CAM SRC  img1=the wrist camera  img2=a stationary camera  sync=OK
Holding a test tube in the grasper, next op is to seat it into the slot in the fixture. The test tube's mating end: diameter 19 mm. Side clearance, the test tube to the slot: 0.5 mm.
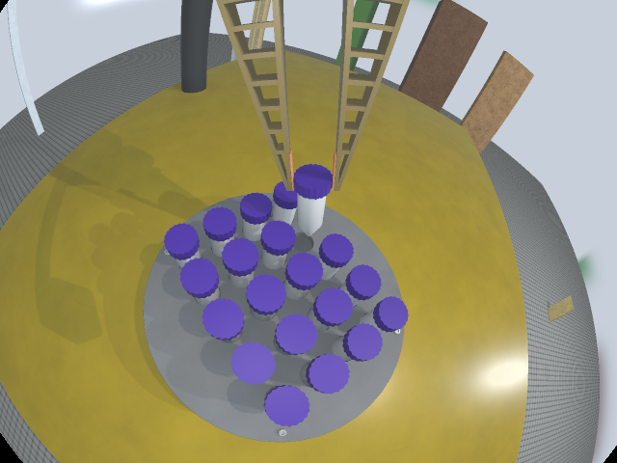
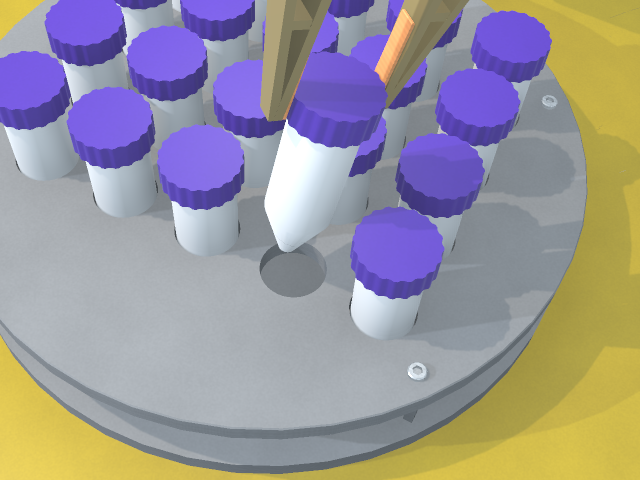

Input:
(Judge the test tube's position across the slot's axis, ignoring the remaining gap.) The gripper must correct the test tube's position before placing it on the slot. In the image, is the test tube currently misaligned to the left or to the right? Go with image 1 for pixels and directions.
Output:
To the right
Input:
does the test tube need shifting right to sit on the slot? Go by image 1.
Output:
no
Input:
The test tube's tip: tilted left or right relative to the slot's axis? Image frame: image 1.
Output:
Right
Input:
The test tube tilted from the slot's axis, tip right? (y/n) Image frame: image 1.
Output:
Yes
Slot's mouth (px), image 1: (302, 241)
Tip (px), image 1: (308, 233)
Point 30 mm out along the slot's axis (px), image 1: (310, 221)
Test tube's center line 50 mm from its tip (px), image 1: (312, 189)
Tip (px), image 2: (286, 245)
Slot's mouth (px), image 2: (293, 268)
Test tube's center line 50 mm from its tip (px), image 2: (327, 120)
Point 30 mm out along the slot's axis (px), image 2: (296, 208)
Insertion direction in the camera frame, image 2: [-0.05, 0.56, 0.82]
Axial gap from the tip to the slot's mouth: 13 mm
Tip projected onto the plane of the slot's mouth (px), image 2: (285, 270)
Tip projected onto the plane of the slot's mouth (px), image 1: (305, 242)
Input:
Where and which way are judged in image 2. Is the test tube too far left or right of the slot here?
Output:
left
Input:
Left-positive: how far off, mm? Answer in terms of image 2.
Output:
2 mm
